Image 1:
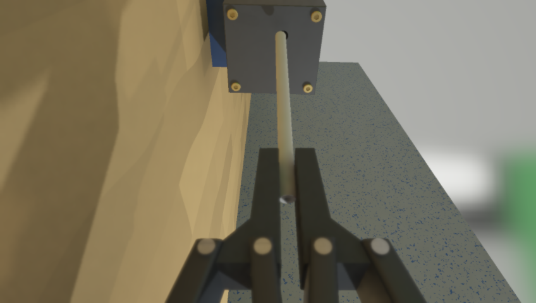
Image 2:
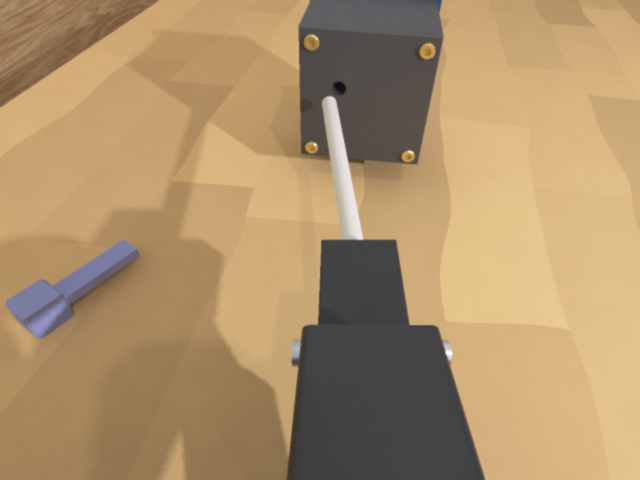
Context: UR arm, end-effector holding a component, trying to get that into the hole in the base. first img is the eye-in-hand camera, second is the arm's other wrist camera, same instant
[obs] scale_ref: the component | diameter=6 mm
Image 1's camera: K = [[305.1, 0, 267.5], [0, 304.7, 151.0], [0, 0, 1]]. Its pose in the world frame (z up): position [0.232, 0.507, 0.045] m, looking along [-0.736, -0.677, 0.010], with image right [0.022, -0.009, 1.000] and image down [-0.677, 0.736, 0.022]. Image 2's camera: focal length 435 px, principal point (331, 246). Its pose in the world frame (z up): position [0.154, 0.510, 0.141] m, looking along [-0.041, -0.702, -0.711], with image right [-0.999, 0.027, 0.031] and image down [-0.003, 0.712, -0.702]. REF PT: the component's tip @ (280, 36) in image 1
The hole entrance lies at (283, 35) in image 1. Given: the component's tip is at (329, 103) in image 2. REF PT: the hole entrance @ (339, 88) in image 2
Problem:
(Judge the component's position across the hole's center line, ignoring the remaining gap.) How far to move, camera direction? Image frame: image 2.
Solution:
2.6 mm toward the camera.
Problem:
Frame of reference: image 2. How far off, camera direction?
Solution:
2.6 mm too far from the camera.
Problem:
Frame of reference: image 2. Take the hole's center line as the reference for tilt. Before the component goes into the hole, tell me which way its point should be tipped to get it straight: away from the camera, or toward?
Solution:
Toward
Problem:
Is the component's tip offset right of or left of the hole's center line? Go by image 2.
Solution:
left
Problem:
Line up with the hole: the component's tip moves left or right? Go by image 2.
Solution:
right
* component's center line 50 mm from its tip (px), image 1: (282, 91)
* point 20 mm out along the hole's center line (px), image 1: (284, 47)
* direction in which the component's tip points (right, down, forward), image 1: [0.00, -0.77, 0.63]
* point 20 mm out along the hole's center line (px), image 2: (334, 110)
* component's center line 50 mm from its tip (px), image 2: (340, 171)
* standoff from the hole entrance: 9.9 mm
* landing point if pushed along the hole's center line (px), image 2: (331, 92)
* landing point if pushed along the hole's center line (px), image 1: (280, 30)
